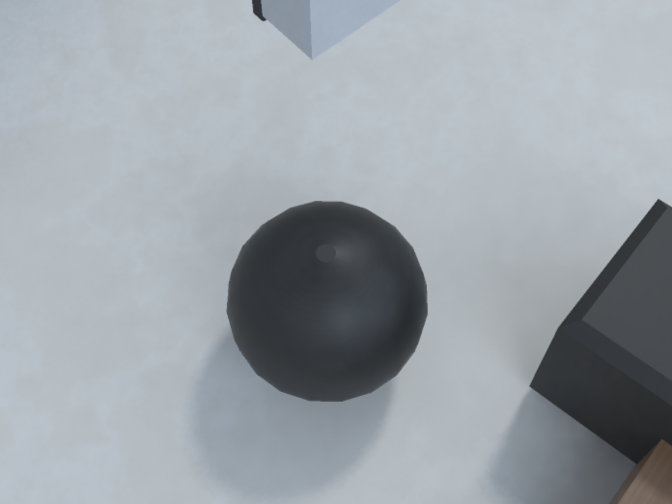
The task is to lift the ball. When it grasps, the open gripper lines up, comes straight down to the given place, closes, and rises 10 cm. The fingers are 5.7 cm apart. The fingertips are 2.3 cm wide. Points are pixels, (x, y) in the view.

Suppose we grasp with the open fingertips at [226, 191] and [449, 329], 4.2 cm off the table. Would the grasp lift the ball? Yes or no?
No
